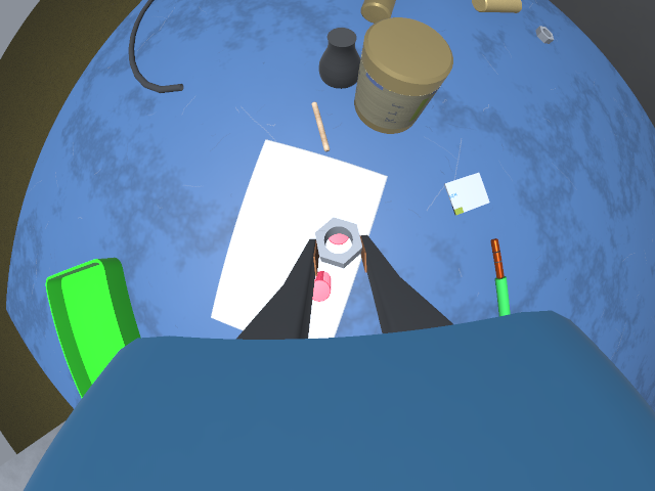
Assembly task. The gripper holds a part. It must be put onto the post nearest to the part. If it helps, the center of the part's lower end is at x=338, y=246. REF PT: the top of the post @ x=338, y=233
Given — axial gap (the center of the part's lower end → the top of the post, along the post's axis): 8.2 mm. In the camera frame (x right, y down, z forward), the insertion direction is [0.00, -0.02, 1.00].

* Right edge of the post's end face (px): x=349, y=233
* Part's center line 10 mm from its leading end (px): x=338, y=239
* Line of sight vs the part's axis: 16°
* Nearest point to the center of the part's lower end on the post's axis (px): x=338, y=233
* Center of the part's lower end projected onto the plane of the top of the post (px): x=338, y=246
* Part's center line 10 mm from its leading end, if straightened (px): x=339, y=246
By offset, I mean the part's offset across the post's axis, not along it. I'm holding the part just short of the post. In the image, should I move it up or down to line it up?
up
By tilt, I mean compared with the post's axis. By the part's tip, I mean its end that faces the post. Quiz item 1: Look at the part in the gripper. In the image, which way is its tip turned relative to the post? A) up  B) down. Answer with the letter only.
B
